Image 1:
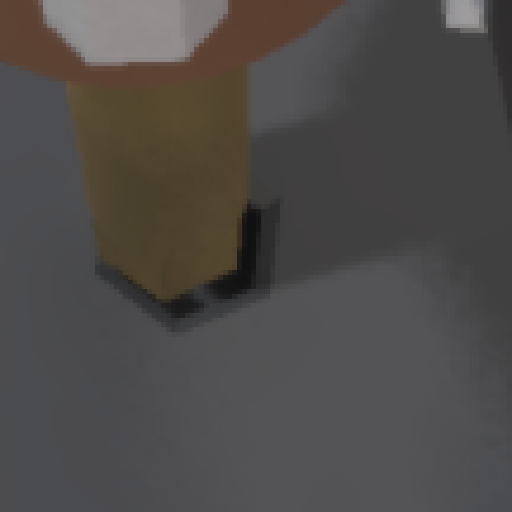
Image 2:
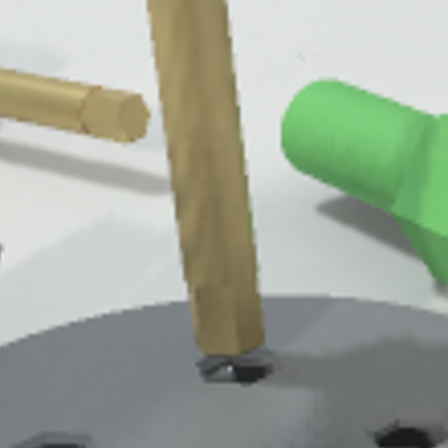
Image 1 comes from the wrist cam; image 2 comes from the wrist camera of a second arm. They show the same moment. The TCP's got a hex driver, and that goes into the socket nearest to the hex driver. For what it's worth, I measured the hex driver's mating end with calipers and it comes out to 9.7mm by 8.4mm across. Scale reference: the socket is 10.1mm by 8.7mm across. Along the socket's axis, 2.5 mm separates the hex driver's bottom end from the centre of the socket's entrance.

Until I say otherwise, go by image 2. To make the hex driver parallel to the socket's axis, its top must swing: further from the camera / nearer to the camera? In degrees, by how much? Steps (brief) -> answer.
Tip at (230, 346)
30 mm back along its center line: (202, 122)
If it were straight, that would be at (209, 125)
The difference has a component of 3.4 px further from the camera
At about 2.41 px/mm, that's 3.4 / 2.41 = 1.4 mm
Its top leans asin(1.4 / 30) = 3° that way, so its tip points nearer to the camera
Answer: 3° nearer
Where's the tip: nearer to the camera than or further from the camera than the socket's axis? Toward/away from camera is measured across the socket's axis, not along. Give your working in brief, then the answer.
Image 2: tip at (230, 346), socket at (239, 365)
Image 1: tip at (171, 226), socket at (188, 234)
Let g be the gap along the axis, d the offset away from image 2's camera, and s the offset to the right in image 2
s ≈ -1.0 mm
In image 2 it looks 2.6 mm out along the axis: 0.91 g + 0.41 d = 2.6
In image 1 it looks -1.1 mm across the axis (right is positive): -0.76 d + 0.65 s = -1.1
Solving: g = 2.6 mm, d = 0.6 mm
Answer: Further
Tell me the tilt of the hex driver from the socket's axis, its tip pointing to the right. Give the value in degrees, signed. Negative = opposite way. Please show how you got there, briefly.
Tip at (230, 346)
30 mm back along its center line: (202, 122)
If it were straight, that would be at (209, 125)
The difference has a component of 7.7 px to the left
At about 8.06 px/mm, that's 7.7 / 8.06 = 1.0 mm
Its top leans asin(1.0 / 30) = 2° that way, so its tip points to the right
Answer: 2
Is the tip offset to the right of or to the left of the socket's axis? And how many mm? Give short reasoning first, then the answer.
Tip at (230, 346), socket at (239, 365)
Gap along the axis ≈ 2.5 mm
Pushed straight in, it lands at (231, 364)
Its miss has a component of 7.3 px to the left
Scale that way ≈ 7.58 px/mm
Offset = 7.3 / 7.58 = 1.0 mm
Answer: 1.0 mm left
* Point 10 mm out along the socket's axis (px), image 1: (194, 190)
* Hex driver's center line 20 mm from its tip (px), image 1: (162, 127)
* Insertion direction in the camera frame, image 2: [0.08, 0.88, 0.47]
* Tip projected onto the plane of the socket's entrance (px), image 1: (170, 237)
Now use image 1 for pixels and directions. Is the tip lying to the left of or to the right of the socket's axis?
Left
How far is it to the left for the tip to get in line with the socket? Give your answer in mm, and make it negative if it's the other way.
-1.2
